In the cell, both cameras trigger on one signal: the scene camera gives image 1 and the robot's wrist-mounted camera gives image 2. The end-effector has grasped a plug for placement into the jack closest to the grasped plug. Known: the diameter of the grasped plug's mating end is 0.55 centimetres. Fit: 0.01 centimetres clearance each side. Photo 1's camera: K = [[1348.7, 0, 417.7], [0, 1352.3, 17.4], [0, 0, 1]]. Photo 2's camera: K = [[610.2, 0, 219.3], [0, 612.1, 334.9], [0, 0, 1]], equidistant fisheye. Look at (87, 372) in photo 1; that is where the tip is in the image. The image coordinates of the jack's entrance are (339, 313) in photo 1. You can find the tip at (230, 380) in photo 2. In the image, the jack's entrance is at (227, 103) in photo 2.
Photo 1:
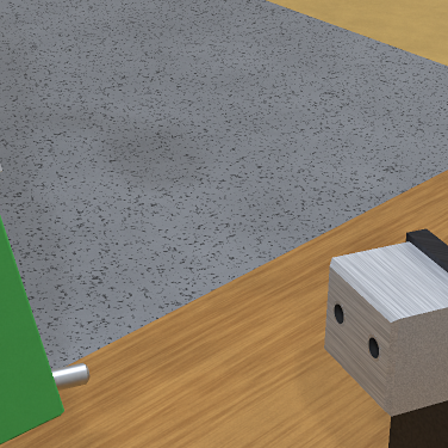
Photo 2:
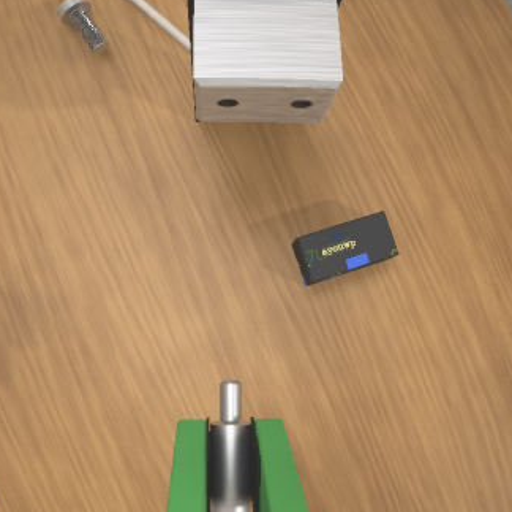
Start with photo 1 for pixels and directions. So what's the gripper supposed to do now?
It's lined up and straight, so guide it straight in.
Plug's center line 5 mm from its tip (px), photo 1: (68, 377)
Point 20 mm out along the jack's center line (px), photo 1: (276, 328)
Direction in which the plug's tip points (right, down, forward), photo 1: [0.85, -0.08, 0.52]
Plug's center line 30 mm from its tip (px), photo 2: (230, 494)
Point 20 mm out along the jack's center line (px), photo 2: (228, 173)
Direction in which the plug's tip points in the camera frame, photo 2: [0.00, -1.00, 0.01]
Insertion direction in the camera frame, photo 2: [-0.01, -1.00, 0.00]
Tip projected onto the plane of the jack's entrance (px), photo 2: (227, 103)
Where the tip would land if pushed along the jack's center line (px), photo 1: (339, 314)
